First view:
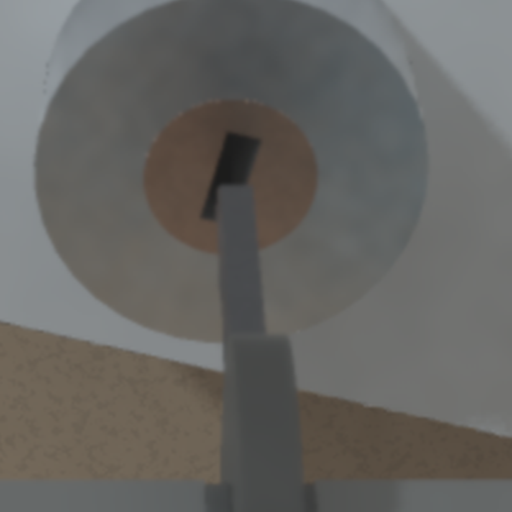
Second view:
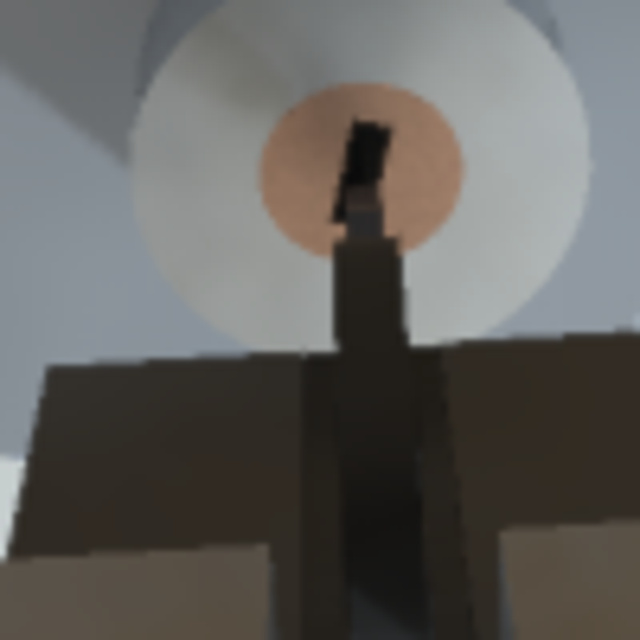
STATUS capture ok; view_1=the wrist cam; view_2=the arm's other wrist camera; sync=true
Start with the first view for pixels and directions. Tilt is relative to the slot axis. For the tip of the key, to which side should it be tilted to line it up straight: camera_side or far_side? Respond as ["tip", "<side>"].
["tip", "far_side"]

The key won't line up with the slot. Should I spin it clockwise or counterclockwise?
Spin it 14° clockwise.
